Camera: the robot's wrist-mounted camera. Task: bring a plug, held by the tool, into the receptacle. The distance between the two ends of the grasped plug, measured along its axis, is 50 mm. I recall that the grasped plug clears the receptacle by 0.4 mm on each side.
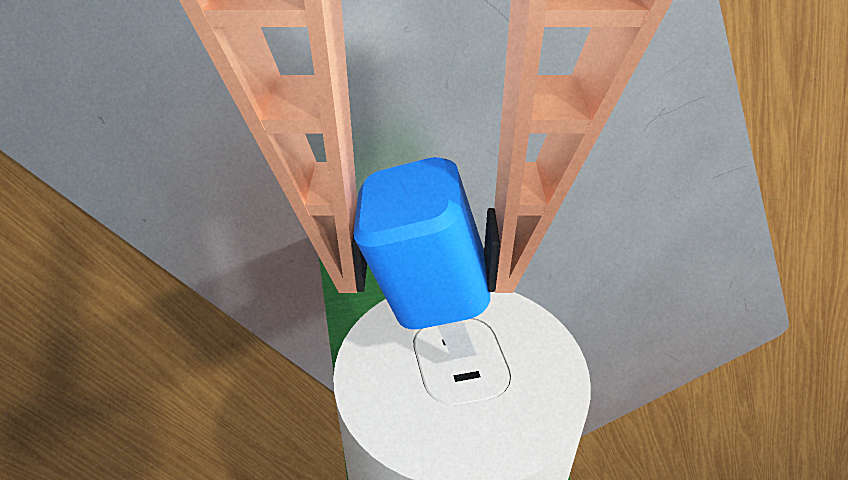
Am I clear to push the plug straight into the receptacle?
No. Swing the plug's tail end 16° right and 5° away from the camera, pivoting on its tip. Turn it 13° counterclockwise, as seen from its tail end. Then guide it straight in.
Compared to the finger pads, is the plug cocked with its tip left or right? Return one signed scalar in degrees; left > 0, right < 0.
-17
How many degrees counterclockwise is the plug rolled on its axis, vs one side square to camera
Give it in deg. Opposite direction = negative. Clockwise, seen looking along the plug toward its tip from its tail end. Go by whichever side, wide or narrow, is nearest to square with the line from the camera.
-15
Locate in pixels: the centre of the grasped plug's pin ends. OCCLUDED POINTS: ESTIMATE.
[463, 335]
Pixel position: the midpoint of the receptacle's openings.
[460, 357]
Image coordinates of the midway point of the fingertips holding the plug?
[426, 273]
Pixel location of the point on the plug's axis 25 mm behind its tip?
[437, 272]
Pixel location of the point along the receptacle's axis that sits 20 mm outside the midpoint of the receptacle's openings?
[463, 306]
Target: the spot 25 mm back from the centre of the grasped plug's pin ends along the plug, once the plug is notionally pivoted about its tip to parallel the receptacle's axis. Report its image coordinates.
[467, 264]
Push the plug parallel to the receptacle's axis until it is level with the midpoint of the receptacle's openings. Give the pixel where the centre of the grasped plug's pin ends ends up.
[462, 357]
